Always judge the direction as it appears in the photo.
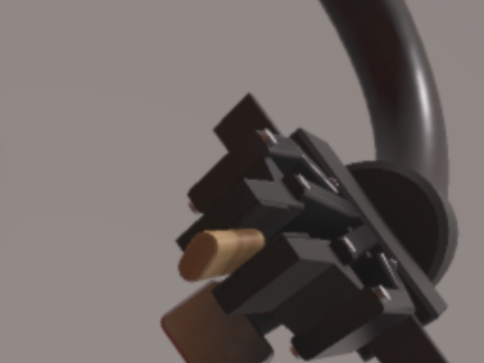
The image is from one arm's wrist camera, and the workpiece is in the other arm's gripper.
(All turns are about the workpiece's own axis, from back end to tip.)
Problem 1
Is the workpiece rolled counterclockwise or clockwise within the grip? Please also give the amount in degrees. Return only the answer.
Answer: Counterclockwise, 17°
